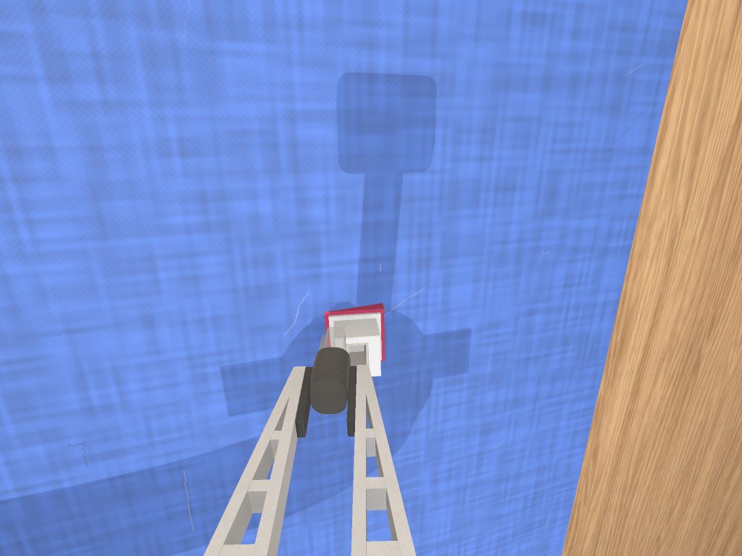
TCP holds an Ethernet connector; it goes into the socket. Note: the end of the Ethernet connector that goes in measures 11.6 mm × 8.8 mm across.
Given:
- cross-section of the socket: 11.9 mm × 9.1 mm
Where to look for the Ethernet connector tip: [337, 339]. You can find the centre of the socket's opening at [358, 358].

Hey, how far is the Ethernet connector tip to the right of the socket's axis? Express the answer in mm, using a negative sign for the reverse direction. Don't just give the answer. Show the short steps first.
Tip at [337, 339], socket at [358, 358]
Gap along the axis ≈ 7.4 mm
Pushed straight in, it lands at [336, 330]
Its miss has a component of 19.2 px to the left
Scale that way ≈ 2.48 px/mm
Offset = 19.2 / 2.48 = 7.7 mm
So: -7.7
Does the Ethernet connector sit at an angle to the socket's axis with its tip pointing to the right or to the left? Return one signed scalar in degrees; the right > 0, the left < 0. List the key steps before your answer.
Tip at [337, 339]
30 mm back along its center line: [329, 392]
If it were straight, that would be at [338, 386]
The difference has a component of 9.6 px to the left
At about 3.18 px/mm, that's 9.6 / 3.18 = 3.0 mm
Its tail end leans asin(3.0 / 30) = 6° that way, so its tip points to the right
So: 6
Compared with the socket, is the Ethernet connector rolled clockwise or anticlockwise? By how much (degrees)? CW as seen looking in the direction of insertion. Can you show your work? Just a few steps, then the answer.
Across its tip, its midline runs from [325, 339] to [348, 339]
Matched to the socket, that would run from [325, 339] to [348, 339]
So it's rolled about 0°
So: 0 degrees
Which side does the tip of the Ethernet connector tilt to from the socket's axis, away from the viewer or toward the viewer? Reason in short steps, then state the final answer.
Tip at [337, 339]
30 mm back along its center line: [329, 392]
If it were straight, that would be at [338, 386]
The difference has a component of 5.2 px away from the viewer
At about 2.65 px/mm, that's 5.2 / 2.65 = 2.0 mm
Its tail end leans asin(2.0 / 30) = 4° that way, so its tip points toward the viewer
So: Toward
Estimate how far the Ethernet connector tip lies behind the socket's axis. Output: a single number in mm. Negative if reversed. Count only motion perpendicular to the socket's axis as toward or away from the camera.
-13.5
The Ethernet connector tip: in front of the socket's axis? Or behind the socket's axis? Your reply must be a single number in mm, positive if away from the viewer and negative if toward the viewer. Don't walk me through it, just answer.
-13.5
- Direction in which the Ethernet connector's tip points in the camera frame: [0.01, -0.42, 0.91]
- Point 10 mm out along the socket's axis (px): [359, 371]
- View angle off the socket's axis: 32 degrees
